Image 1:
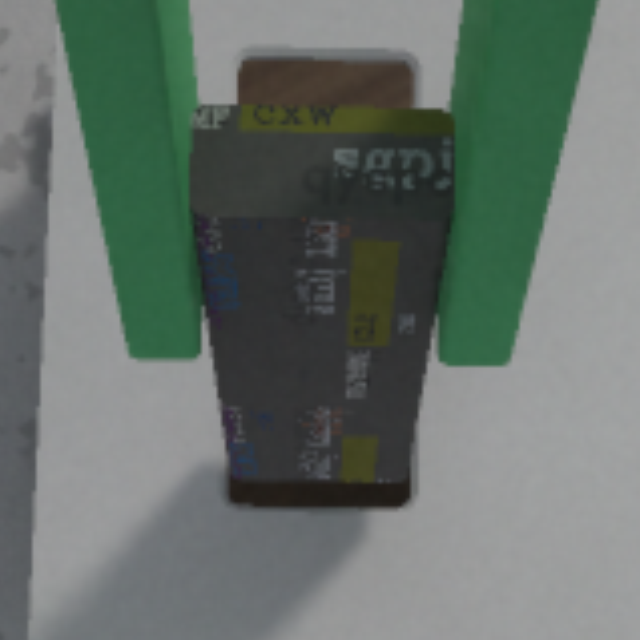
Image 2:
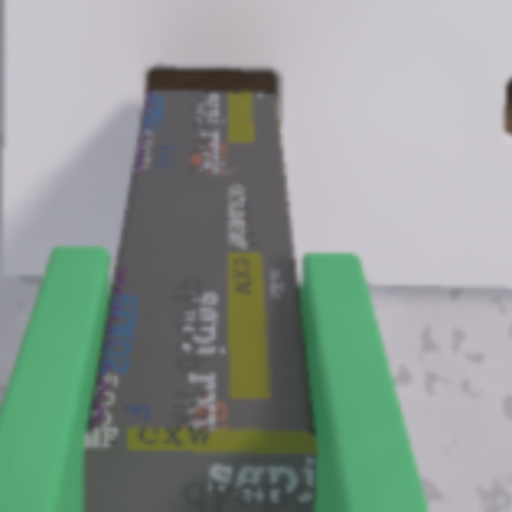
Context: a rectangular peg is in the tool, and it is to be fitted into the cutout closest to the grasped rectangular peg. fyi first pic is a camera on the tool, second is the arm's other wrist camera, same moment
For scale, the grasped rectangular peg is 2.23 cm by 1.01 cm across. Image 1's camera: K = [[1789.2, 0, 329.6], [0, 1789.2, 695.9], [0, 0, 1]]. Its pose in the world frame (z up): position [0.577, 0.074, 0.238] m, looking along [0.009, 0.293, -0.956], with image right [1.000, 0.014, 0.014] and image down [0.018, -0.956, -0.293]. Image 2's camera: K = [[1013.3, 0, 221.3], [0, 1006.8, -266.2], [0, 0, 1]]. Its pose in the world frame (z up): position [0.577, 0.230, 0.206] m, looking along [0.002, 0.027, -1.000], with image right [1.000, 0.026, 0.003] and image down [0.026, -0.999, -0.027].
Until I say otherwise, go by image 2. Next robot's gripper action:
It's lined up and straight, so slide it straight in.
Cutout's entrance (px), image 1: [319, 462]
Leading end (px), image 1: [319, 442]
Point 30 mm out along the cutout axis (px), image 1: [320, 379]
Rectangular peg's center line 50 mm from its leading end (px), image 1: [321, 276]
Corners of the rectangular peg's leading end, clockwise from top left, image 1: [230, 401], [409, 405], [408, 483], [228, 479]
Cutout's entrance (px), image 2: [211, 101]
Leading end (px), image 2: [210, 120]
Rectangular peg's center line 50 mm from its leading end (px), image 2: [204, 317]
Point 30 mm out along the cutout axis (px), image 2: [209, 194]
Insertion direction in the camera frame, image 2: [0.00, -0.09, 1.00]
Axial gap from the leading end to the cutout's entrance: 8 mm
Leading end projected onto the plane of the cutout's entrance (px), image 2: [211, 100]
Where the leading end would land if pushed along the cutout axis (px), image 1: [318, 461]
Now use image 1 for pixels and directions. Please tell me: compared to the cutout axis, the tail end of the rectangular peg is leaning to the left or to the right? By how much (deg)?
Left, 0.2°
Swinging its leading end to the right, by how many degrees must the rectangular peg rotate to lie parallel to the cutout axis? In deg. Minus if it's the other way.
-0.2
